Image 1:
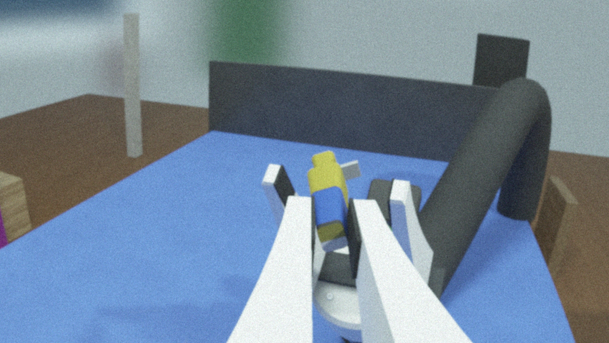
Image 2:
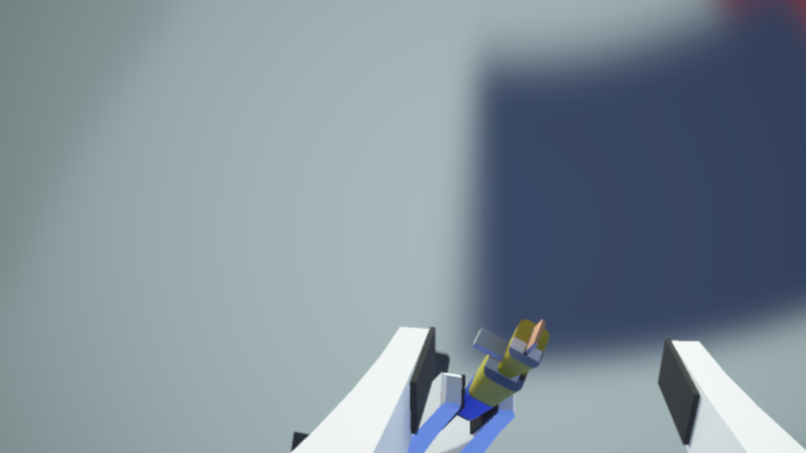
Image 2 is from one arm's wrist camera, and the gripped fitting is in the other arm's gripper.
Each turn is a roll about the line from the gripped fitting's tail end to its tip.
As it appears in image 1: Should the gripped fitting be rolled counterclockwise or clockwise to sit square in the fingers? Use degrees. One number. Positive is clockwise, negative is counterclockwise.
21
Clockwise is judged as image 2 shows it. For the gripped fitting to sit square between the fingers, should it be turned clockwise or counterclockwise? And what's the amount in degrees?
Counterclockwise, 21 degrees
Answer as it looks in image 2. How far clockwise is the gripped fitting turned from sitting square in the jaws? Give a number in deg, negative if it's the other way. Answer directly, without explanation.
21
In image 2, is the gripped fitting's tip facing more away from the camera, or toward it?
Toward
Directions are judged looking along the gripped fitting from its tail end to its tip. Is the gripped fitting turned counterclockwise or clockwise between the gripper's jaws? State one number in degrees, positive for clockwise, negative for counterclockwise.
-21
